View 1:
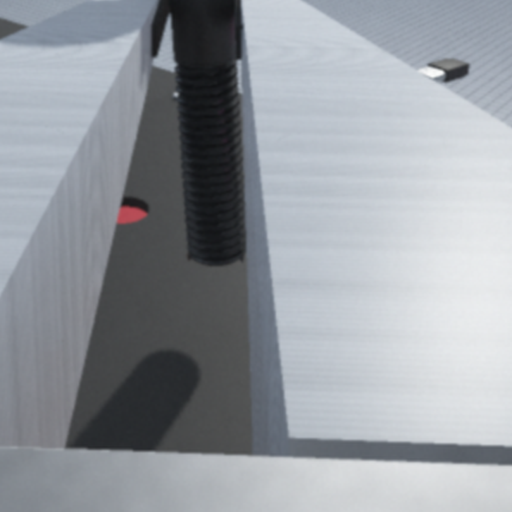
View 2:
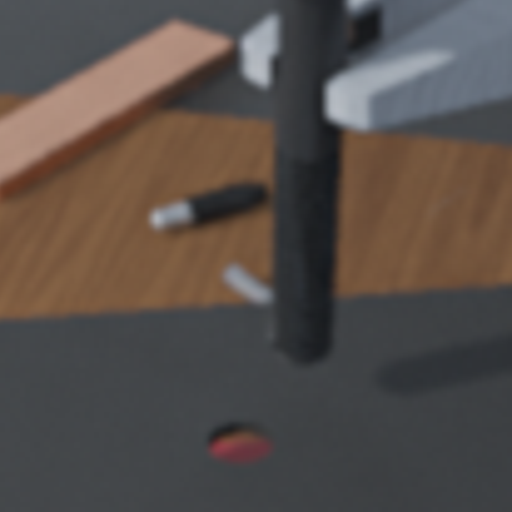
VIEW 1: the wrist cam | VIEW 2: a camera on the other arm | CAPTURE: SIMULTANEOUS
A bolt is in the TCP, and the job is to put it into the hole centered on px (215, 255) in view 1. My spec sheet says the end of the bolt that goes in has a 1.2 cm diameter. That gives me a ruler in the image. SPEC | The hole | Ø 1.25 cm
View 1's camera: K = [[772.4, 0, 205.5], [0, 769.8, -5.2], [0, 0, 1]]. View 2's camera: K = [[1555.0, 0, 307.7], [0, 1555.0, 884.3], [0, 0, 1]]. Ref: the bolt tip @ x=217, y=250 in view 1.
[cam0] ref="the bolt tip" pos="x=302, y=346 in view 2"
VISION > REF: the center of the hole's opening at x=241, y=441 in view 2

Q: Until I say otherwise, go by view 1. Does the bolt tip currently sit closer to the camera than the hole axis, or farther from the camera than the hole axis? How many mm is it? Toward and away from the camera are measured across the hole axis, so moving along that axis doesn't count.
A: 16.7 mm closer

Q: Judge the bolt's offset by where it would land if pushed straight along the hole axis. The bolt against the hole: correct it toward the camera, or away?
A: away

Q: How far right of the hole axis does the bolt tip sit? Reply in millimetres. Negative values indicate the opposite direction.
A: 0.4

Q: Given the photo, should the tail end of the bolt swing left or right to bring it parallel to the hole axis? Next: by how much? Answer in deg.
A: 4° right

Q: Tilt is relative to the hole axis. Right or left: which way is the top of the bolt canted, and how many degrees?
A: Left, 4 degrees
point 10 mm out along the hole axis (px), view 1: x=216, y=214
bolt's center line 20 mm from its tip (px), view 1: x=211, y=155
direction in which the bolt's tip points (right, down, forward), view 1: [0.06, 0.97, 0.24]
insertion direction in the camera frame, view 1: [-0.02, 0.97, 0.25]
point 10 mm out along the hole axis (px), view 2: x=238, y=395
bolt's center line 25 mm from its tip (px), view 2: x=306, y=223
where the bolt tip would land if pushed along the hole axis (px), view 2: x=303, y=402
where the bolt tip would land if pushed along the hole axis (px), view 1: x=216, y=304

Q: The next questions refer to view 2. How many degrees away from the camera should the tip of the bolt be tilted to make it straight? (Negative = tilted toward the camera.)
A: -3°

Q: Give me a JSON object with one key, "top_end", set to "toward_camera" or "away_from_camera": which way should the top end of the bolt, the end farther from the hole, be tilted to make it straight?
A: {"top_end": "away_from_camera"}
